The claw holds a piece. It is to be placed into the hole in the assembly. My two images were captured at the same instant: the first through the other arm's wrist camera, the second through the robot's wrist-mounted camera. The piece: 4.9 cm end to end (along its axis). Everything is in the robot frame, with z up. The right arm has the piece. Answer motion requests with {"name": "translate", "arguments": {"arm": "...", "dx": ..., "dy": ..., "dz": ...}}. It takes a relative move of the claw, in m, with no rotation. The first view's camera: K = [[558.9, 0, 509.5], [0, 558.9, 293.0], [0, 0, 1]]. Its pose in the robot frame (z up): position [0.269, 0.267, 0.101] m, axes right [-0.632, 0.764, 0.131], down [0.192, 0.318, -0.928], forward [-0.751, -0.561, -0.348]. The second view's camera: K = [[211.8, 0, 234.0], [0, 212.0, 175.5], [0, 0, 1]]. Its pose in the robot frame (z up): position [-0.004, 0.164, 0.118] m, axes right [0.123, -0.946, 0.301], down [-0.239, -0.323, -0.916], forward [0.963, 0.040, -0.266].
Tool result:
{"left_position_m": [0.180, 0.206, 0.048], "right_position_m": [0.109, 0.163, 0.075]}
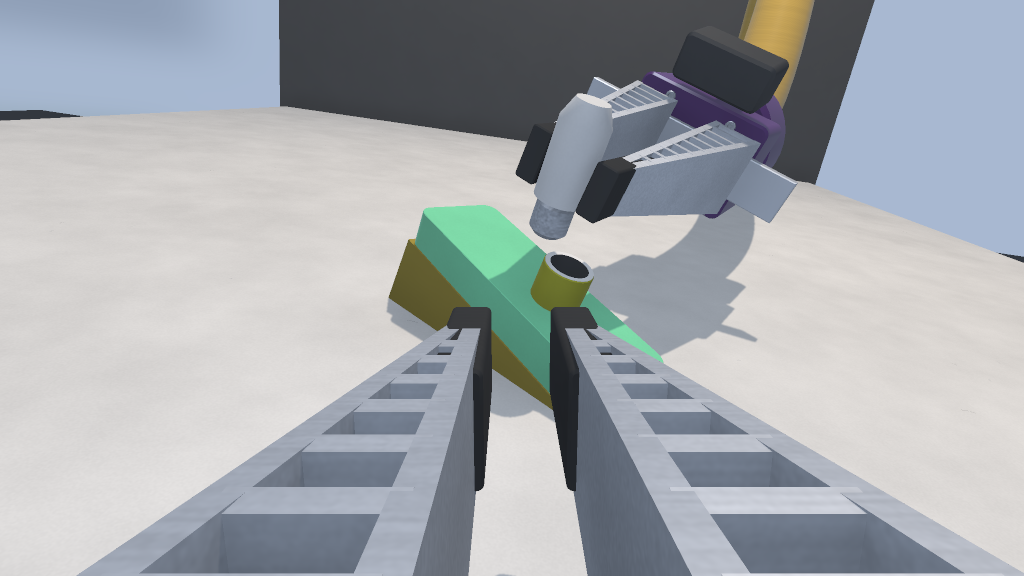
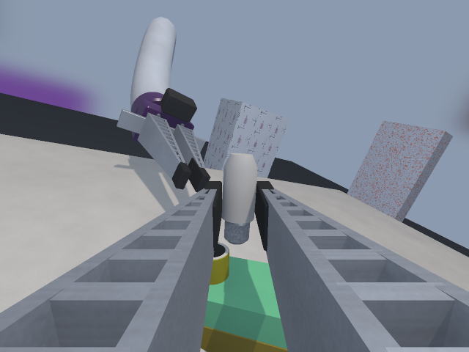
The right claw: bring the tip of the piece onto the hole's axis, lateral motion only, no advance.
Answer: {"name": "translate", "arguments": {"arm": "right", "dx": -0.002, "dy": 0.013, "dz": -0.004}}

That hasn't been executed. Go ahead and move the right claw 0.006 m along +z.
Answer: {"name": "translate", "arguments": {"arm": "right", "dx": 0.000, "dy": 0.000, "dz": 0.006}}
